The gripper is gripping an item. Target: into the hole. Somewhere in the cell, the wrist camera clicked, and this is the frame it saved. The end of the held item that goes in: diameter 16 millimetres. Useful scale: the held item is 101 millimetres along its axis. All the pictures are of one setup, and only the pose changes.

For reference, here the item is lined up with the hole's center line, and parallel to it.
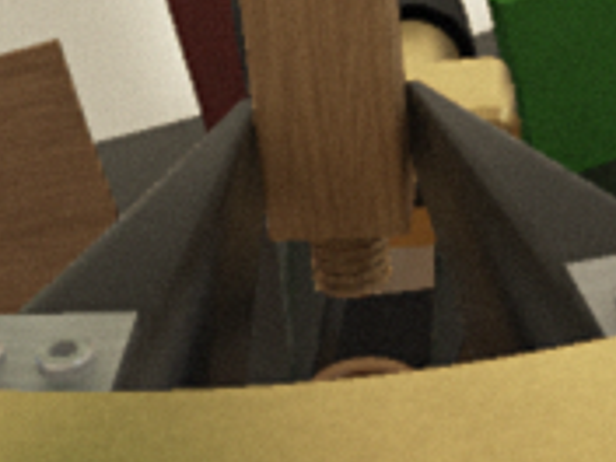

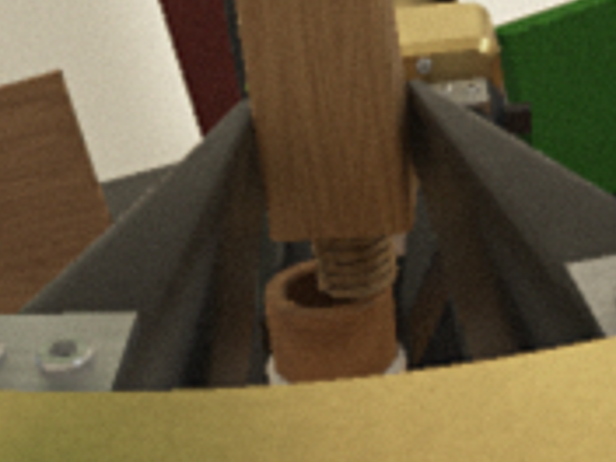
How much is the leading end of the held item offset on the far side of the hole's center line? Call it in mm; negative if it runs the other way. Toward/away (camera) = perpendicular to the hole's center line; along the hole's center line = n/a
-0.3
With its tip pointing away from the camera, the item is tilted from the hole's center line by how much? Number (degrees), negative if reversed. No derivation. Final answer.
1
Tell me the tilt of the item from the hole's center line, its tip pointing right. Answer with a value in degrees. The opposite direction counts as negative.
1
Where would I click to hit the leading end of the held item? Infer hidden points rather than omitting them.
[357, 280]
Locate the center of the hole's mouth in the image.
[327, 284]
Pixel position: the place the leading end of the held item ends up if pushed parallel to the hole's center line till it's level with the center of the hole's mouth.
[358, 281]

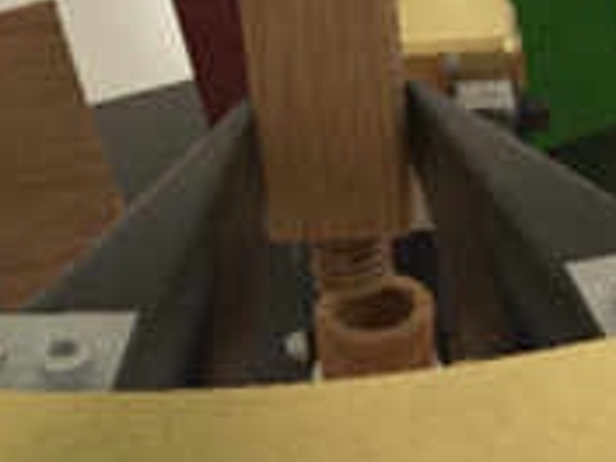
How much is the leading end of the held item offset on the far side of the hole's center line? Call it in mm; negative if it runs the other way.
-6.6
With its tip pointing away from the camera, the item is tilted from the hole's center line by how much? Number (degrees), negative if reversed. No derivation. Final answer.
-2
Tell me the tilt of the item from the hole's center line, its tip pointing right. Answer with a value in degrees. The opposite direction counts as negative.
1
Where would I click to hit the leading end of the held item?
[353, 278]
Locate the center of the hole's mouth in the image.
[373, 304]
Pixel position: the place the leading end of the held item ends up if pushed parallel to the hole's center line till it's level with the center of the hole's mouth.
[356, 324]

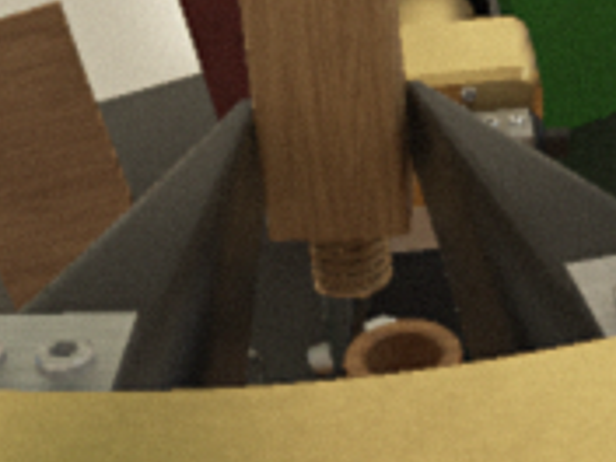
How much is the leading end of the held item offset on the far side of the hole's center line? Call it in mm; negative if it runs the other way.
-4.6
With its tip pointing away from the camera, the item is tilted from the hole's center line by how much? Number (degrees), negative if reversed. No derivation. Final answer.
-3
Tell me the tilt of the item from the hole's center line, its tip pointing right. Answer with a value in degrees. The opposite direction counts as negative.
-1
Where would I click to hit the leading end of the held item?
[353, 278]
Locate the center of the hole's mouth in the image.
[403, 353]
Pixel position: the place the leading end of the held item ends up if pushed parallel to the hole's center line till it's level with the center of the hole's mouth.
[363, 371]

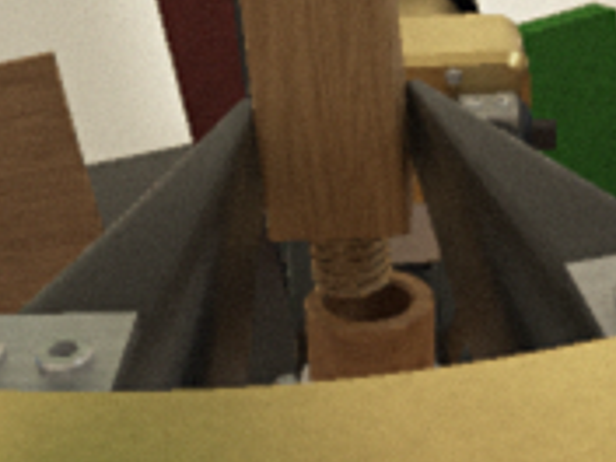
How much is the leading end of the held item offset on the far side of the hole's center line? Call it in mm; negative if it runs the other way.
2.3
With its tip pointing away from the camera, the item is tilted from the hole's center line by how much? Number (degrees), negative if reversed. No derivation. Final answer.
3
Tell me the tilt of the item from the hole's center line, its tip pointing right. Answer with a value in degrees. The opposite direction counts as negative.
3
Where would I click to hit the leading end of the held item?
[353, 278]
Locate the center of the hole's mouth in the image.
[369, 298]
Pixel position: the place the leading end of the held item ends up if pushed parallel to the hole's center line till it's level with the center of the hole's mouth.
[353, 293]

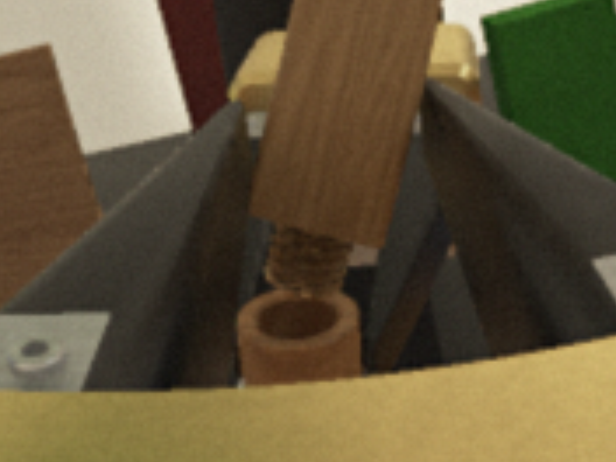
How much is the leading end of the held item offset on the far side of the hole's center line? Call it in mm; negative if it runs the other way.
-5.2
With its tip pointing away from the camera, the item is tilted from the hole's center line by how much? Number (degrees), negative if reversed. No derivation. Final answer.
-1
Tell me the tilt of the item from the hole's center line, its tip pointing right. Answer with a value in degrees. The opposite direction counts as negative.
-17
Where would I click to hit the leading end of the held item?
[302, 280]
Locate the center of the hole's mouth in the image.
[297, 315]
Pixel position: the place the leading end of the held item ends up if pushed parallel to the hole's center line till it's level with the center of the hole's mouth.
[306, 327]
